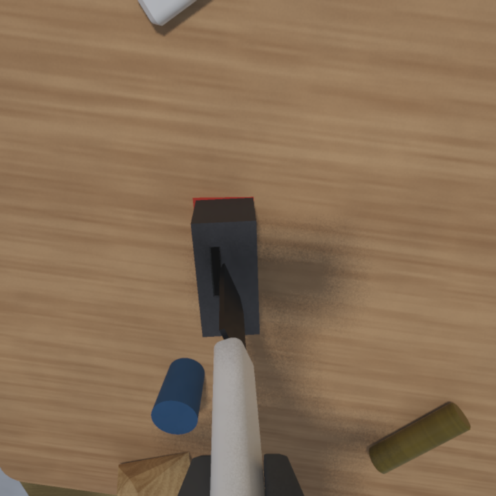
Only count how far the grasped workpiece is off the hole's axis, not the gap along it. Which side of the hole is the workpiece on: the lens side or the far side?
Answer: the far side
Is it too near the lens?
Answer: No
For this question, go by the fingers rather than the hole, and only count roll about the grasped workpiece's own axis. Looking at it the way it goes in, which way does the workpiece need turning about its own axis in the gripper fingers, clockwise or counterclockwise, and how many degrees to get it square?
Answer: 20° clockwise
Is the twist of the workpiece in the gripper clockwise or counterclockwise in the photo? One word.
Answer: counterclockwise
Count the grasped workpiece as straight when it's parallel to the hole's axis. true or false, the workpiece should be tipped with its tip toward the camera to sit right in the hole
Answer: false
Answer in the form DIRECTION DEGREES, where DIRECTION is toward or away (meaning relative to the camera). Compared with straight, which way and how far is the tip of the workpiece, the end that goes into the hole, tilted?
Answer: toward 2
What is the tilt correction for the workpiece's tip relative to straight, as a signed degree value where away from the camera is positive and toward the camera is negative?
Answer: +2°
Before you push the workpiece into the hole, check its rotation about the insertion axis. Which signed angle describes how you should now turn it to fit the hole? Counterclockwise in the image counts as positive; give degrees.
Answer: -18°
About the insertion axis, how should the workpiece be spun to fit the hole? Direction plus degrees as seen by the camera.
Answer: CW 18°
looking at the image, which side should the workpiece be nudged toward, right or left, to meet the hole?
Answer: left
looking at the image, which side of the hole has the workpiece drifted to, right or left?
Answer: right
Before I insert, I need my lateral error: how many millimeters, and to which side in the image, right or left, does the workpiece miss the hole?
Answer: 6.1 mm, right
